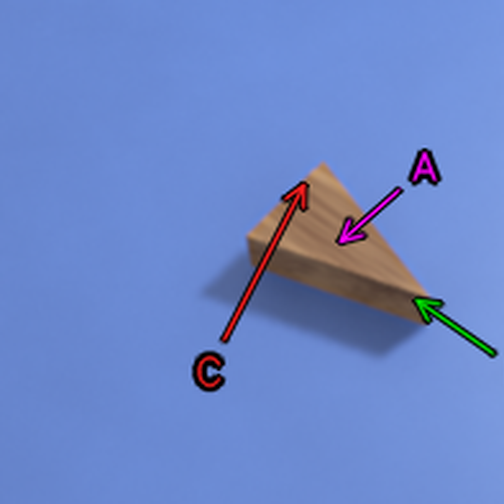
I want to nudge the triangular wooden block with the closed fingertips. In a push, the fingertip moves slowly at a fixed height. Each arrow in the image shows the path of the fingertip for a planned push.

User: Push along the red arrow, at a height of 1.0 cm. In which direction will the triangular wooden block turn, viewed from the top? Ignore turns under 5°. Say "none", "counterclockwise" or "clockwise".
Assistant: clockwise
